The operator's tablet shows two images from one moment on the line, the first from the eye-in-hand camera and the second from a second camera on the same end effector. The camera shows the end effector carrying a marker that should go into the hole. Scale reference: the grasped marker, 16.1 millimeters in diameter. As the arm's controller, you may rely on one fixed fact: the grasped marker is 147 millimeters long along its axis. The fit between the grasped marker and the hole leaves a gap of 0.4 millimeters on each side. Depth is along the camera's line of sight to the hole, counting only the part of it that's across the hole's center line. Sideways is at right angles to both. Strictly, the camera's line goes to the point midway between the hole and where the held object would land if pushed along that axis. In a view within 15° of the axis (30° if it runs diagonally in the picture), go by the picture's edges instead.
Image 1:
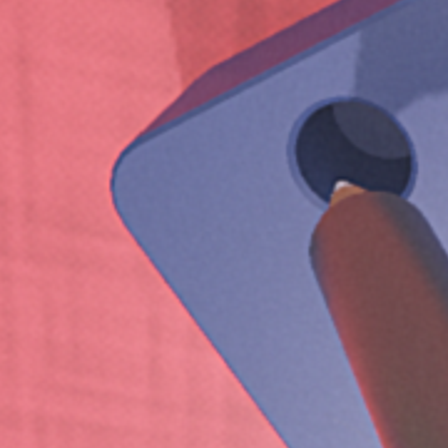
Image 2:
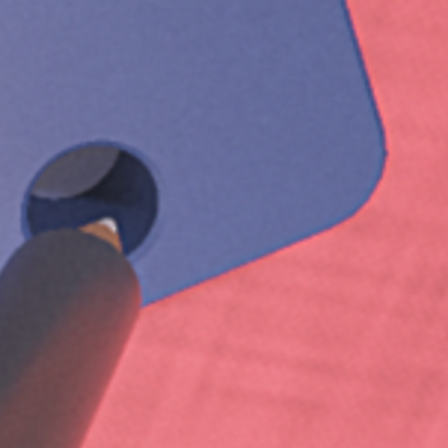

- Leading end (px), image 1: [341, 186]
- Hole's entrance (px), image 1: [352, 160]
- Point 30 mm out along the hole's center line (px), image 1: [305, 237]
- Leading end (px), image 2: [107, 225]
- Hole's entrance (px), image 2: [94, 211]
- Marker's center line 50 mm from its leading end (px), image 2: [18, 391]
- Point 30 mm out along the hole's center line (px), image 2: [142, 310]
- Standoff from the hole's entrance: 7.7 mm
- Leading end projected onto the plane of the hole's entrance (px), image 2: [96, 202]
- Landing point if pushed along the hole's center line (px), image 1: [352, 168]
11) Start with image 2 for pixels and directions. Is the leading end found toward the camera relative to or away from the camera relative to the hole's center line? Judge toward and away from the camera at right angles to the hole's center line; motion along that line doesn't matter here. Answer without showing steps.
Toward
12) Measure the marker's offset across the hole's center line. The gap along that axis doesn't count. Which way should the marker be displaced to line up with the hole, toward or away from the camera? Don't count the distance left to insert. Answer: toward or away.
away
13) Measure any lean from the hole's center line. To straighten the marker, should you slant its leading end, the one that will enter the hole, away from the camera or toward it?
toward
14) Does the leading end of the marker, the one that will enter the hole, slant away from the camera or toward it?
away
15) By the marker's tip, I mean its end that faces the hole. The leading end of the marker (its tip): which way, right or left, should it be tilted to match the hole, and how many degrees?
Left, 17°
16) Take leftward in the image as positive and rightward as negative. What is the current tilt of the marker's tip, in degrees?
-17°
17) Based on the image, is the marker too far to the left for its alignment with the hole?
No
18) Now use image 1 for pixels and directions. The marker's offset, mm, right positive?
0.6 mm
